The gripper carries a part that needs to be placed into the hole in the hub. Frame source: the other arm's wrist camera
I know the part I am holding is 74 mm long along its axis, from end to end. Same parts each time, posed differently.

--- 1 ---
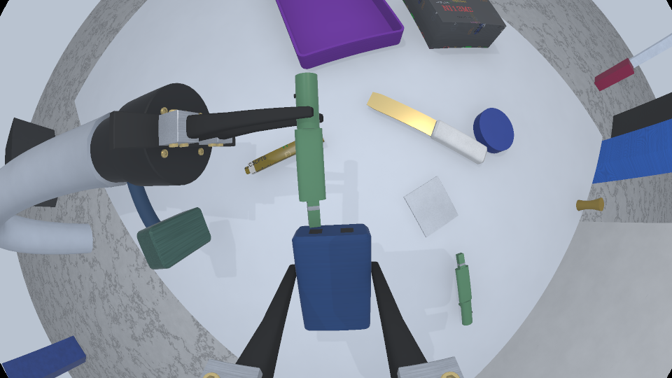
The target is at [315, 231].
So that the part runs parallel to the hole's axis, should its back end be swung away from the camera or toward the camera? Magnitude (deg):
0.0°
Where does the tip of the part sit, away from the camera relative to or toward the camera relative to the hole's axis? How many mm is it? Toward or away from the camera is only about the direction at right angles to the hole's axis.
Away, 4 mm
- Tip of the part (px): [314, 225]
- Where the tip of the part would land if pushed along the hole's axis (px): [314, 229]

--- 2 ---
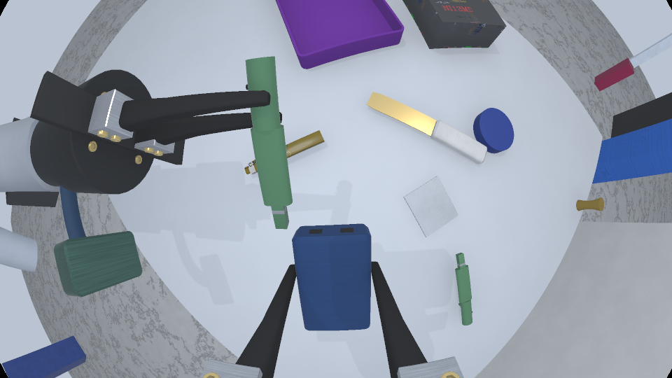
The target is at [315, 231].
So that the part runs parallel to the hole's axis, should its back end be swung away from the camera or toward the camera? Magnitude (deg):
Away, 20.3°
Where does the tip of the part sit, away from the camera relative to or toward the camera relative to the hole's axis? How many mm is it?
Toward, 1 mm
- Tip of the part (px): [282, 225]
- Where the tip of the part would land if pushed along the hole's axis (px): [283, 234]

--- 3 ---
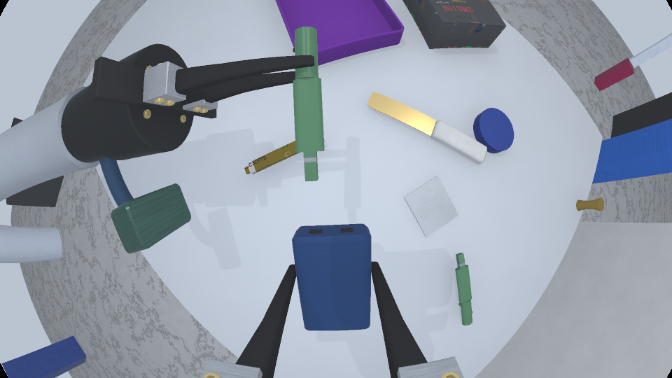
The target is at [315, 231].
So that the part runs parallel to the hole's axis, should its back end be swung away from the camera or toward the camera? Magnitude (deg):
0.0°
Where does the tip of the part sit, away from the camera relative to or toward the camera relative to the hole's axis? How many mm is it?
0 mm
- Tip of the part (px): [312, 180]
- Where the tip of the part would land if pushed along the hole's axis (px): [315, 231]

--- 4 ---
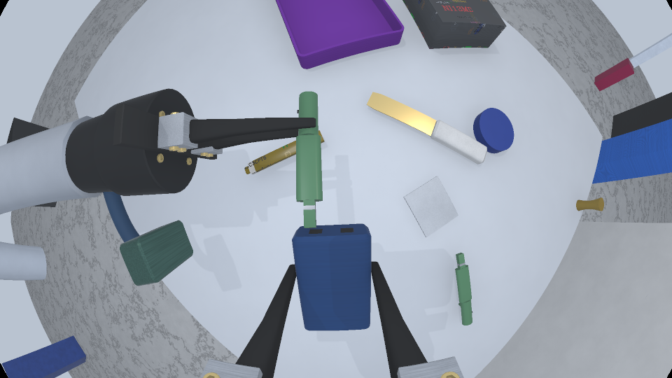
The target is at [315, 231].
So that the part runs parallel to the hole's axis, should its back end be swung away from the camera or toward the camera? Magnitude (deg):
Toward, 21.3°
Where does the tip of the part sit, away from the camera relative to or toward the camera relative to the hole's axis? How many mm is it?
0 mm
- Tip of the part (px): [310, 227]
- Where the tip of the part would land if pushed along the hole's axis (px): [310, 231]

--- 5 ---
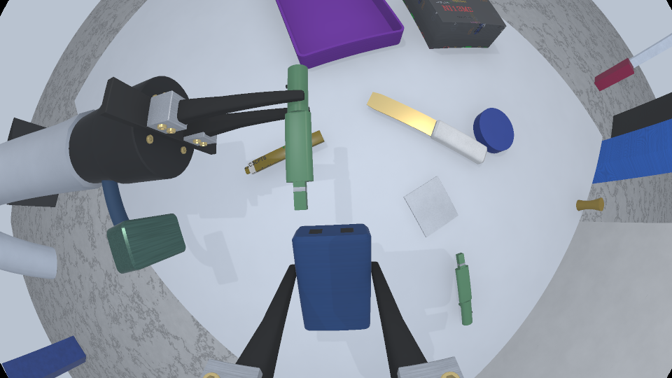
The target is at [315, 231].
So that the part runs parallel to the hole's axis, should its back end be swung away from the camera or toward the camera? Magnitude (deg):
Toward, 12.5°
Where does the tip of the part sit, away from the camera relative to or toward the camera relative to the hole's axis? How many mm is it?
0 mm
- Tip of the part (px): [301, 209]
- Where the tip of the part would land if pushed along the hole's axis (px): [303, 232]

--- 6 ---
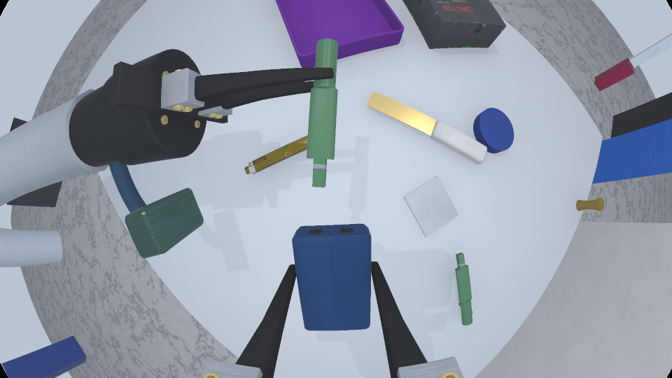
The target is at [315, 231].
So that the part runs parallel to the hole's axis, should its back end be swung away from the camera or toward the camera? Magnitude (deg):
Toward, 3.8°
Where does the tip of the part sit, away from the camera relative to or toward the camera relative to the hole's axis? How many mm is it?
Away, 2 mm
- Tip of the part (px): [319, 186]
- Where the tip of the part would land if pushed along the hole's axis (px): [321, 229]

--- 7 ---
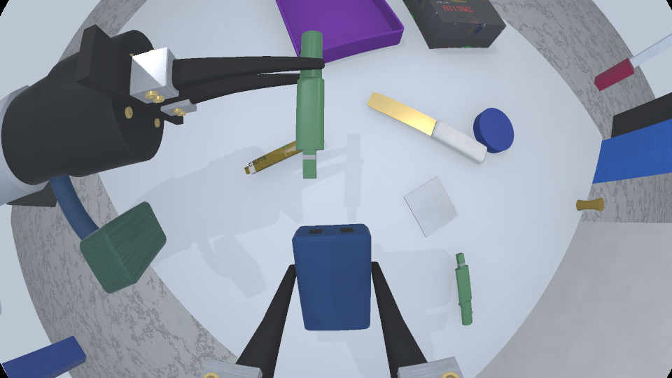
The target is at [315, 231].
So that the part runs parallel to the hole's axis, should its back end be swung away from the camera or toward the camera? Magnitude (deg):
Toward, 5.7°
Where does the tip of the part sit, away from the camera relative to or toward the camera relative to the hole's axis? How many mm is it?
Toward, 1 mm
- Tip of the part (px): [309, 178]
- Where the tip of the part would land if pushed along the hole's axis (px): [313, 232]

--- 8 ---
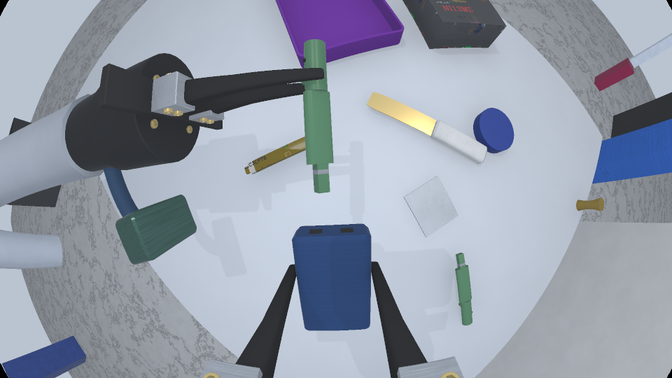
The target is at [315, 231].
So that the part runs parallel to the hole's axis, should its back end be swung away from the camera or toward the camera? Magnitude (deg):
Toward, 2.8°
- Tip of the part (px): [322, 192]
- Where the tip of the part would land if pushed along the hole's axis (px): [324, 230]
